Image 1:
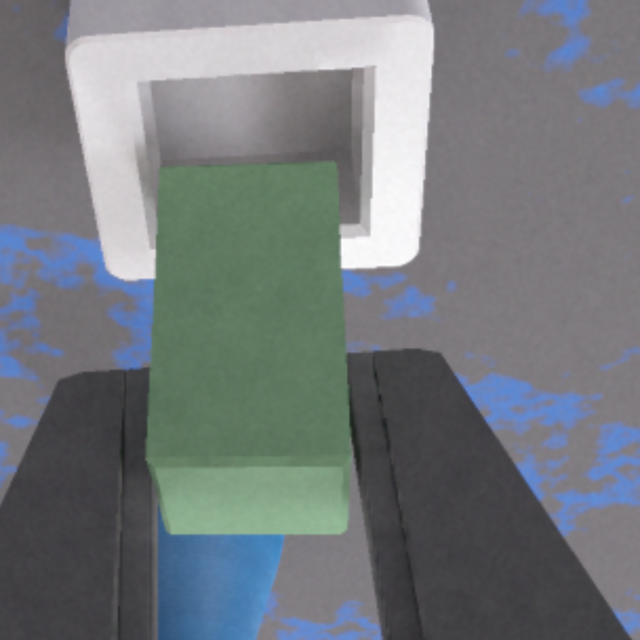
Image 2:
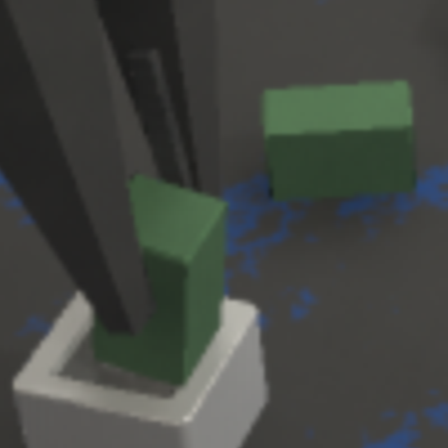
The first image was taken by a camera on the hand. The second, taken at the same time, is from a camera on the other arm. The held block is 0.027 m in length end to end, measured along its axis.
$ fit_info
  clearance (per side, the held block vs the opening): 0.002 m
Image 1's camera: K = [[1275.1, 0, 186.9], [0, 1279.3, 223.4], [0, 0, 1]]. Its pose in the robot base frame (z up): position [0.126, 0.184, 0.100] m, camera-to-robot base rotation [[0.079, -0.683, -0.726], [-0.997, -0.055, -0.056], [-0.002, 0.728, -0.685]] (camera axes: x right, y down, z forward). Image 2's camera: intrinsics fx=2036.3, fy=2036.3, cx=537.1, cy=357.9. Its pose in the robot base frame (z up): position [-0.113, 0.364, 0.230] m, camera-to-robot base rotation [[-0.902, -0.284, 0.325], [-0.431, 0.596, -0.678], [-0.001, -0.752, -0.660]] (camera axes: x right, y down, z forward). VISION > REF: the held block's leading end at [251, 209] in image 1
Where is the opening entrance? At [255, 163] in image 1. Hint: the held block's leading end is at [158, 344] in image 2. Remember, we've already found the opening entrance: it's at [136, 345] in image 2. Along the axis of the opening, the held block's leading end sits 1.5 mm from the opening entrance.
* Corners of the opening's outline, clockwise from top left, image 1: [136, 88], [365, 74], [361, 231], [158, 242]
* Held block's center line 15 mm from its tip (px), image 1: [251, 359]
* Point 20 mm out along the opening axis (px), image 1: [264, 344]
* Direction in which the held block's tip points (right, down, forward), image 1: [0.03, -0.83, 0.55]
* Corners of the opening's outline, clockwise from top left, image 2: [107, 297], [215, 318], [167, 395], [55, 372]
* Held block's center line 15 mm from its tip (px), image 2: [159, 276]
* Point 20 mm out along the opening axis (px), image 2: [119, 245]
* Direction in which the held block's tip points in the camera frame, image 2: [-0.14, 0.69, 0.71]
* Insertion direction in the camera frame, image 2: [0.00, 0.75, 0.66]
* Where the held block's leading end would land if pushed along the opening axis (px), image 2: [159, 352]
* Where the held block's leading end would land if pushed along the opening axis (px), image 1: [250, 197]

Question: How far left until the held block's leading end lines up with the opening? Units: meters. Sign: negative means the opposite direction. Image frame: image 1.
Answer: -0.0005

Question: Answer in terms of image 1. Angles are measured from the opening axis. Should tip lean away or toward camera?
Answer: away

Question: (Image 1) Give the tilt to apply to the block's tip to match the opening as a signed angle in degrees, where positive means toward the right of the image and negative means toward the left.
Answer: -2°

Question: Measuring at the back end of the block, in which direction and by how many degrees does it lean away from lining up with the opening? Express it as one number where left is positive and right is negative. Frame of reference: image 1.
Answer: +2°

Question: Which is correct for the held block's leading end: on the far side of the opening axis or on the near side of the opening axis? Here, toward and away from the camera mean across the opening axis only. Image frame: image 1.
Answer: Far side

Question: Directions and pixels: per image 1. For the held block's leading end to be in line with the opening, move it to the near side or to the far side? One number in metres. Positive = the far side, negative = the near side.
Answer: -0.0042
